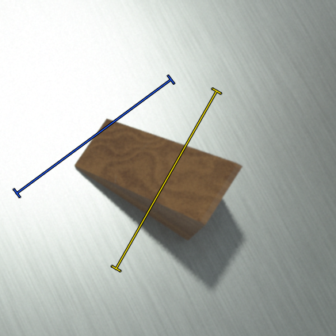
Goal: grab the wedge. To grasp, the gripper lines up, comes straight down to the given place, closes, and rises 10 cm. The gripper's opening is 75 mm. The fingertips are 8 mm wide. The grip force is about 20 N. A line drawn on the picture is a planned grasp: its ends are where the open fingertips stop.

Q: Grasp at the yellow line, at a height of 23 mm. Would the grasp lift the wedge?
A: Yes.
